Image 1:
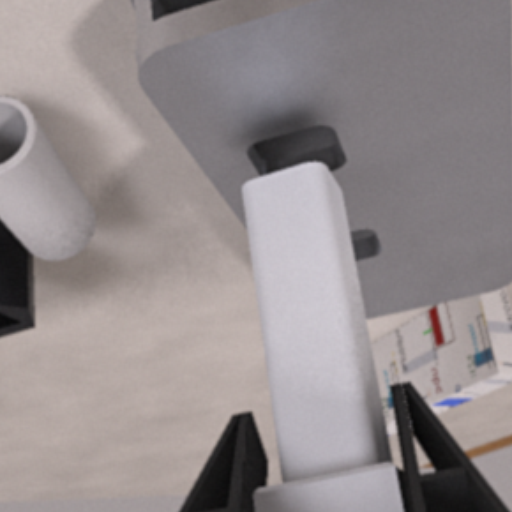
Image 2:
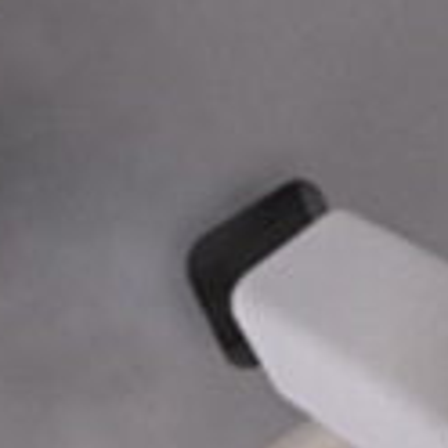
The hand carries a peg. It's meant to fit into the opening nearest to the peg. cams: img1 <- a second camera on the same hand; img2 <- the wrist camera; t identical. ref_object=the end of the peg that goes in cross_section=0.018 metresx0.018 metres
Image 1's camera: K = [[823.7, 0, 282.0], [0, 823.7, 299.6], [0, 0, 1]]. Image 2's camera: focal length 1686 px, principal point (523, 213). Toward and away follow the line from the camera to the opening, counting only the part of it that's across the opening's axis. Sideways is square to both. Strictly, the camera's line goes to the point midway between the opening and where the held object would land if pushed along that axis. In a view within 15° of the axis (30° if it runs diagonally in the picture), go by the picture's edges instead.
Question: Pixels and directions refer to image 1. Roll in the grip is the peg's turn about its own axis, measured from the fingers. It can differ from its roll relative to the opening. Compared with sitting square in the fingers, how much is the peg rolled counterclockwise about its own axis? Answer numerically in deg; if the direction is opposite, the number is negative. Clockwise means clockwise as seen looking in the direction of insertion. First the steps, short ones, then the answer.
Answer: Across its tip, its midline runs from (252, 203) to (334, 178)
Square in the fingers, that would run from (251, 200) to (335, 181)
So it's rolled about 8° counterclockwise
So: 8
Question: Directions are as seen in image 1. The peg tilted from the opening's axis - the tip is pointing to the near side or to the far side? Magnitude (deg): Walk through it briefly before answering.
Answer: If it were straight, the peg would be seen about 61° from end-on
It's seen about 61° from end-on
Its back end leans 61 - 61 = 0°
So: 0°
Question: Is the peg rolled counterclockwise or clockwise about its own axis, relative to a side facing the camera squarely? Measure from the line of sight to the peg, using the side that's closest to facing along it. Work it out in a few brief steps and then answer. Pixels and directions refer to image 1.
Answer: Across its tip, its midline runs from (252, 203) to (334, 178)
Square to the camera, that would run from (250, 198) to (335, 183)
So it's rolled about 14° counterclockwise
So: counterclockwise
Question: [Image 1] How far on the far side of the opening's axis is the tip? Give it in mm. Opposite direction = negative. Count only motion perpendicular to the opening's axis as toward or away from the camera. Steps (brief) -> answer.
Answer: Image 1: tip at (292, 190), opening at (297, 156)
Image 2: tip at (319, 305), opening at (274, 275)
Let g be the gap along the axis, d the offset away from image 1's camera, and s the offset to the right in image 1
s ≈ -2.1 mm
In image 1 it looks 6.7 mm out along the axis: 0.85 g + 0.52 d = 6.7
In image 2 it looks 0.2 mm across the axis (down is positive): -0.77 d - 0.63 s = 0.2
Solving: g = 7.0 mm, d = 1.5 mm
So: 1.5
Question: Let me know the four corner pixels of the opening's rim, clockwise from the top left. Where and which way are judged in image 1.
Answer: (241, 146), (331, 121), (349, 166), (267, 188)
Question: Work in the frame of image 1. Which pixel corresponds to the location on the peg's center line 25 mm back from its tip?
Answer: (311, 301)
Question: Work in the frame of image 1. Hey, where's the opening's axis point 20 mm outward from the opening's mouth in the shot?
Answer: (312, 242)
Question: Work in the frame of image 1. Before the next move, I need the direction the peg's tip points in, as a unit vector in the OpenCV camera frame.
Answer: [-0.14, -0.92, 0.37]
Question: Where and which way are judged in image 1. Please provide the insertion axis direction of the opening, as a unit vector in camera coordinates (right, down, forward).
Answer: [-0.14, -0.92, 0.37]
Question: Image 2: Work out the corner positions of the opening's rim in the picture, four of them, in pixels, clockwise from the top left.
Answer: (174, 252), (311, 166), (364, 295), (236, 382)
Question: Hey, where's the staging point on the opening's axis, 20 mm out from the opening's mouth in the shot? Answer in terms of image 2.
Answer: (366, 331)
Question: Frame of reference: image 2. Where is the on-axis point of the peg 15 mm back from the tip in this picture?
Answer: (391, 348)
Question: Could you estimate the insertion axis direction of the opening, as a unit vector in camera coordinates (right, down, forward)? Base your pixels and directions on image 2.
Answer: [-0.60, -0.27, 0.75]
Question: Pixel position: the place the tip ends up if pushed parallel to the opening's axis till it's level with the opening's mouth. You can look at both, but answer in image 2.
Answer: (288, 286)
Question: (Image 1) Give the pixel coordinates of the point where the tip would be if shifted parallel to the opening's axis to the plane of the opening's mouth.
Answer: (288, 162)
